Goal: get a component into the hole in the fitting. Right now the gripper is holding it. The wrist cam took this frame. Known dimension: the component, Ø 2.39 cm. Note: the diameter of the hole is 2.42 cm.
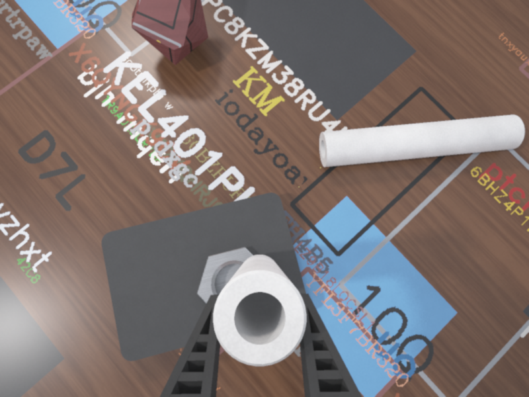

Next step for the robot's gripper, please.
Tilt the component's back end 4 degrees toward the top of the picture, pivoting on its tip. Move the component 15 mm to the left and 6 mm toward the bottom of the picture. Then guide it straight in.

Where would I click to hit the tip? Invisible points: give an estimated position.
(259, 274)

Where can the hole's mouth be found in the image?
(234, 283)

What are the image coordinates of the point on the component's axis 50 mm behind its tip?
(259, 283)

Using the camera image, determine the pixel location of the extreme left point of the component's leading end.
(239, 274)

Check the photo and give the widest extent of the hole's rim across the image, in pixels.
41 px

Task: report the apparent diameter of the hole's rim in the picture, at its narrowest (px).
39 px

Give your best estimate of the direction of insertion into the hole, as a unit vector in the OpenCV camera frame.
[-0.03, 0.19, 0.98]

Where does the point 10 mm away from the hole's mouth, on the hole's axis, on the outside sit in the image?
(233, 284)

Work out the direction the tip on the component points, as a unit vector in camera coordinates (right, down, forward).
[-0.01, 0.11, 0.99]

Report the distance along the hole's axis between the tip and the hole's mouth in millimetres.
Can't tell exactly from nearly end-on: roughly 0 to 23 mm. A look from the side would settle it.

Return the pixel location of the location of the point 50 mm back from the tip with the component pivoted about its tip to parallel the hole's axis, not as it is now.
(261, 274)

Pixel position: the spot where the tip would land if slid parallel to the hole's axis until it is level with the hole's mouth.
(259, 274)

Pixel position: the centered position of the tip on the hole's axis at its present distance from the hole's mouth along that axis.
(234, 283)
